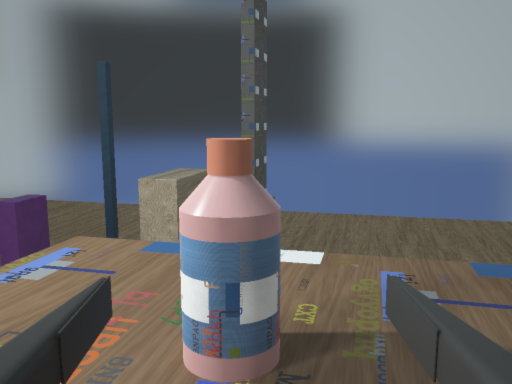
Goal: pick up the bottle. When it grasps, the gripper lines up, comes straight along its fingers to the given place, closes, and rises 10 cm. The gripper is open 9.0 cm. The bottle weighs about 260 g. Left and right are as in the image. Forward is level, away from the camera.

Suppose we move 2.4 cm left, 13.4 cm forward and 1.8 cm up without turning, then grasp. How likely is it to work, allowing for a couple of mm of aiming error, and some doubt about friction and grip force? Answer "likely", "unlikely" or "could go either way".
unlikely

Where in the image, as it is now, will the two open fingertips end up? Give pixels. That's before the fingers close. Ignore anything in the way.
[139, 183] and [287, 183]

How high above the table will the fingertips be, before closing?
11.6 cm

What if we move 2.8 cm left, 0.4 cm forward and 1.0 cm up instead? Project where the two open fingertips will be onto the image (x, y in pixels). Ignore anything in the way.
[31, 263] and [300, 261]

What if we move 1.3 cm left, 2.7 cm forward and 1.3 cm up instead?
[96, 236] and [332, 235]

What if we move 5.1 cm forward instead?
[147, 251] and [353, 250]

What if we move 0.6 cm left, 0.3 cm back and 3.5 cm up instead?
[83, 191] and [374, 189]

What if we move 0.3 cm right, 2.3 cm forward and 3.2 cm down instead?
[142, 351] and [373, 349]

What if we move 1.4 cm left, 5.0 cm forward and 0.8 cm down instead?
[115, 269] and [320, 268]

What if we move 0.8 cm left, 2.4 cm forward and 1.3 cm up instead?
[109, 237] and [349, 236]
